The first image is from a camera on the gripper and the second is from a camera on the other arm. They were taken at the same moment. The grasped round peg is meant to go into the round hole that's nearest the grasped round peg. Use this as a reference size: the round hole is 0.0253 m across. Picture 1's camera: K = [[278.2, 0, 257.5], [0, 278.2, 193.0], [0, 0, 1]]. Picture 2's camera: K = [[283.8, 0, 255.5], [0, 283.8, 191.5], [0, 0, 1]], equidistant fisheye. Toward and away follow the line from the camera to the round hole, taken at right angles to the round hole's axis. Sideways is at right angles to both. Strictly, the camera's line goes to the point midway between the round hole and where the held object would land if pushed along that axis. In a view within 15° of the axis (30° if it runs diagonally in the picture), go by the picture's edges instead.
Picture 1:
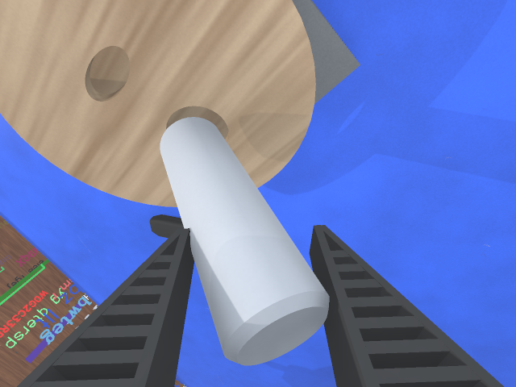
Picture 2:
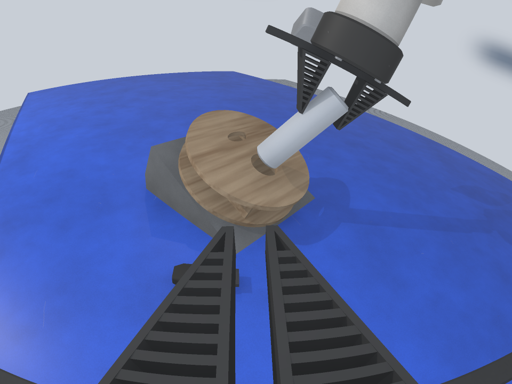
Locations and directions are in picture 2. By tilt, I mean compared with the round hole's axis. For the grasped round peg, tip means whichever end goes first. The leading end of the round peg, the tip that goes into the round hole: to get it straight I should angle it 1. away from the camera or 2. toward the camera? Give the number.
1

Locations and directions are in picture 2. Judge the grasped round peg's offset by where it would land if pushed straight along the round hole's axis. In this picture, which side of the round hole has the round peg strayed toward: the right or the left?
It has strayed toward the left.

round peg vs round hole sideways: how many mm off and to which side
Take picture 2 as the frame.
2.1 mm, left

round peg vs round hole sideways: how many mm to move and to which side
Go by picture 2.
2.1 mm, right

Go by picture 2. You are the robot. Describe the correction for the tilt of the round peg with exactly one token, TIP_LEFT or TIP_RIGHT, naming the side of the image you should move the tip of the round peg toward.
TIP_RIGHT

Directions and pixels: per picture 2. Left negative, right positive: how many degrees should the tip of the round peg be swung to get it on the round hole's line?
16°

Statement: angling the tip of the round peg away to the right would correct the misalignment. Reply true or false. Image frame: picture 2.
true
